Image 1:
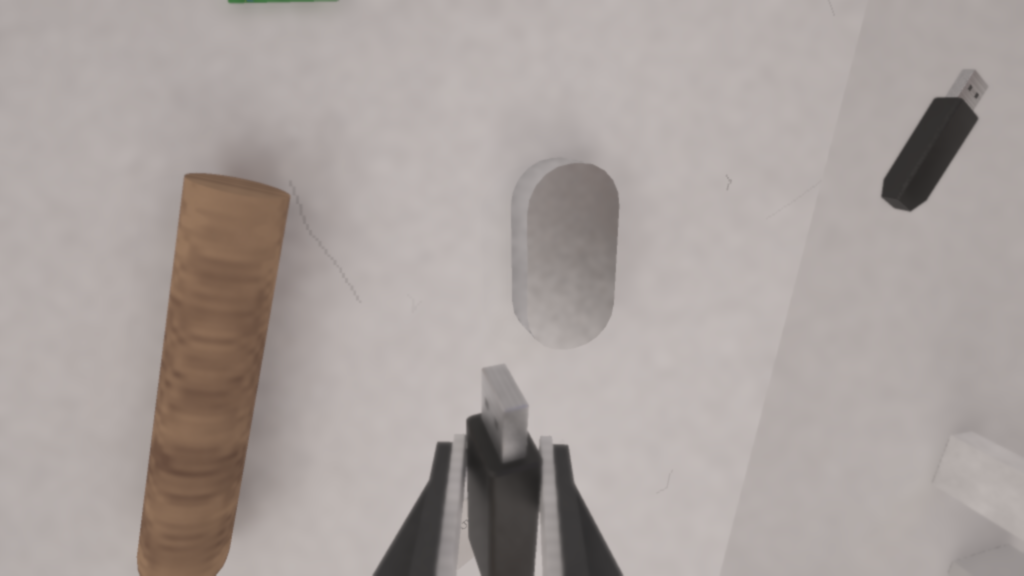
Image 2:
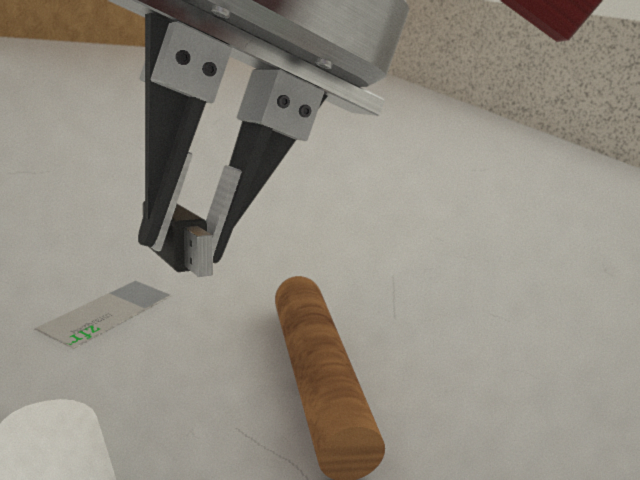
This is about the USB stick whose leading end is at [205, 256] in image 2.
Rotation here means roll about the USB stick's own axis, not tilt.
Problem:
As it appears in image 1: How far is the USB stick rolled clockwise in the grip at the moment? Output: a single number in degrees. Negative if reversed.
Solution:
-20.3

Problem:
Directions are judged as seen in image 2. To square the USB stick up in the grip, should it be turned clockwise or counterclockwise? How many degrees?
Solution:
Clockwise, 20.3°

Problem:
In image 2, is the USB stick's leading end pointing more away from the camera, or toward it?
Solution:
Toward

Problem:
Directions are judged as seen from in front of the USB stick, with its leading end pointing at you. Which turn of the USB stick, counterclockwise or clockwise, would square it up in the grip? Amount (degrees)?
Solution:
Clockwise, 20.3°

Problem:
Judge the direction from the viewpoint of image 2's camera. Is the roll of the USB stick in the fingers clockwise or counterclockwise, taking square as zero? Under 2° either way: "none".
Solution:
Counterclockwise
